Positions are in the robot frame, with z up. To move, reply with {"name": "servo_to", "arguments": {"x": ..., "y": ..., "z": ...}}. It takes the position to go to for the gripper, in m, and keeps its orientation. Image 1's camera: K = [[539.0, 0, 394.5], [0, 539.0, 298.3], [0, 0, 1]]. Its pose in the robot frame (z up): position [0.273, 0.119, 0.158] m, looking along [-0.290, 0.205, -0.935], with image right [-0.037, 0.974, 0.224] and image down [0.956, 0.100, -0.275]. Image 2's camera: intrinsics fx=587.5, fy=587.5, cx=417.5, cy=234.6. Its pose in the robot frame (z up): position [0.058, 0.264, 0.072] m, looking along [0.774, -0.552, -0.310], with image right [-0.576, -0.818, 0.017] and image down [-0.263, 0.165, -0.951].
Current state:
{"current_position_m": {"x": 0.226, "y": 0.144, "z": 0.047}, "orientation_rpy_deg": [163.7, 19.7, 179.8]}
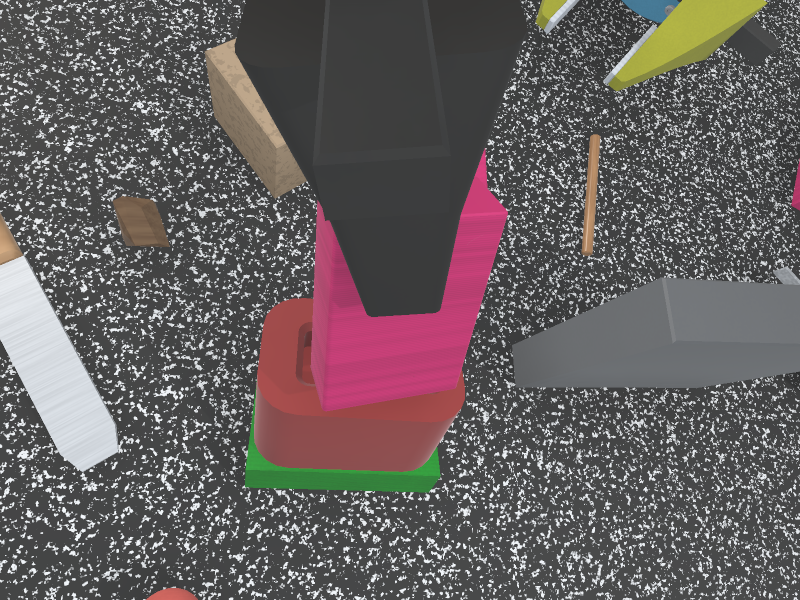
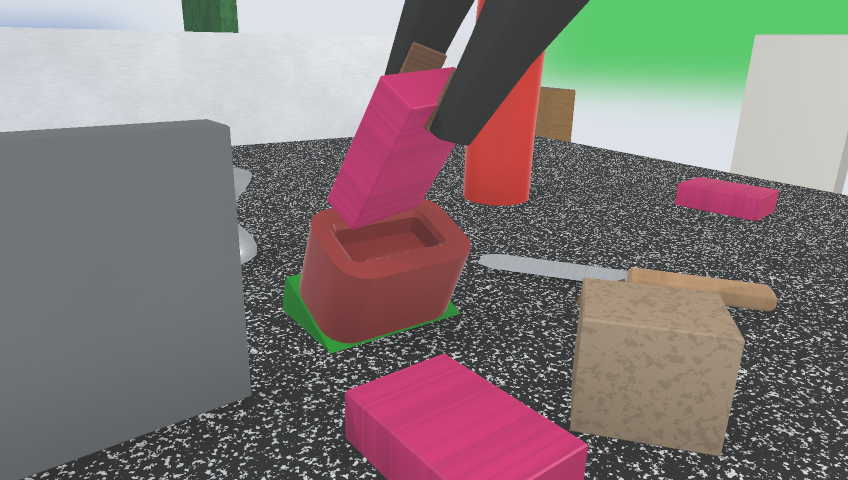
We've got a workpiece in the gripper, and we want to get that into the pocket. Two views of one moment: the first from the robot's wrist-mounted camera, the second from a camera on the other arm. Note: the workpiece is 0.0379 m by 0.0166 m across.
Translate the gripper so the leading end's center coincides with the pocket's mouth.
{"name": "servo_to", "arguments": {"x": 0.218, "y": 0.142, "z": 0.036}}
